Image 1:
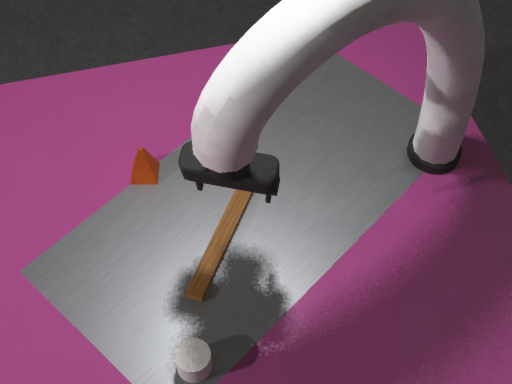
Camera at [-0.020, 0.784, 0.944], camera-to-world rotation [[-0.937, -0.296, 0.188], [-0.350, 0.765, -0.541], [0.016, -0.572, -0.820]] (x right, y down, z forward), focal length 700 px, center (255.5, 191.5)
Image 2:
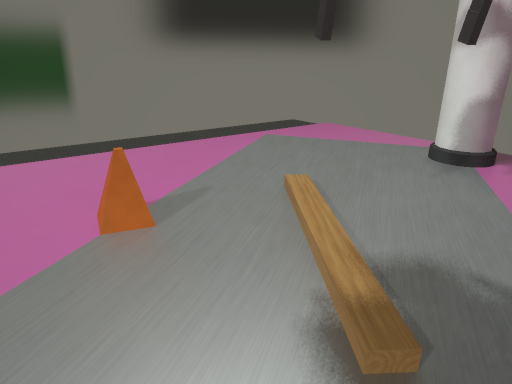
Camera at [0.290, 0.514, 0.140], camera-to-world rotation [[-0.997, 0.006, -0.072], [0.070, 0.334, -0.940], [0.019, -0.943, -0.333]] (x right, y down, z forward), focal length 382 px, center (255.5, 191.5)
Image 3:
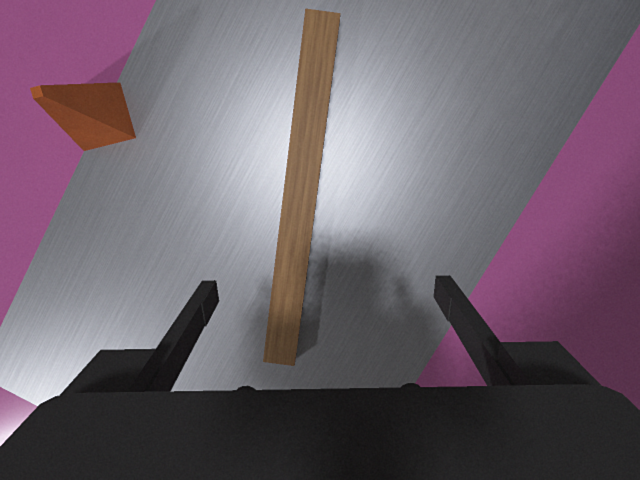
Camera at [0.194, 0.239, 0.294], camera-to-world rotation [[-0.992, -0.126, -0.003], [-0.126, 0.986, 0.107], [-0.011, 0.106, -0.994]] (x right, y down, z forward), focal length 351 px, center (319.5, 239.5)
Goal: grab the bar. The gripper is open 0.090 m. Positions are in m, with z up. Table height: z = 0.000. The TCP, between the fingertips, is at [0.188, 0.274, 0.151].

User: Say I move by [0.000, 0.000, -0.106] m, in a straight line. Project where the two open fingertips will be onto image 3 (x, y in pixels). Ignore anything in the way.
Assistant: [262, 253] and [387, 251]

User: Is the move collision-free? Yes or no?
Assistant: Yes
